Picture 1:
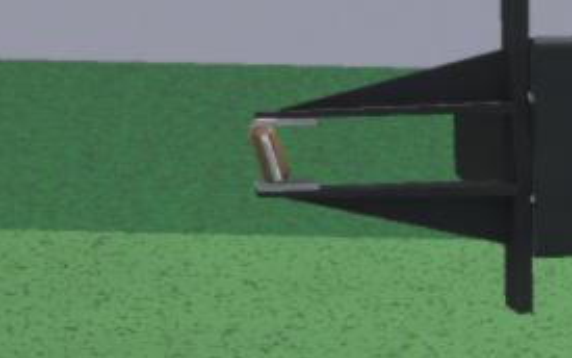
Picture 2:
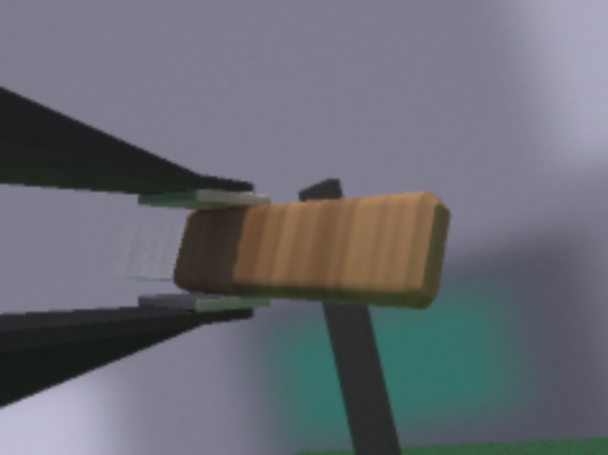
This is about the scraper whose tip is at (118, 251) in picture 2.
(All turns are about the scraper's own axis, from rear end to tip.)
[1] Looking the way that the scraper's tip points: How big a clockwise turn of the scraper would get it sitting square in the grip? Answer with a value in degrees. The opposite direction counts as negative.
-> -16
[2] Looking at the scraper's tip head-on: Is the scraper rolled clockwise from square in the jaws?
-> No
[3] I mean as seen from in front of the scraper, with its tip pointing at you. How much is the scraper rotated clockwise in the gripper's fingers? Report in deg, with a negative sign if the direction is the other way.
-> -16
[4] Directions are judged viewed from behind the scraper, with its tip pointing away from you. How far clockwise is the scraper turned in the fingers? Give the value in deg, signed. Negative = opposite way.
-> 16
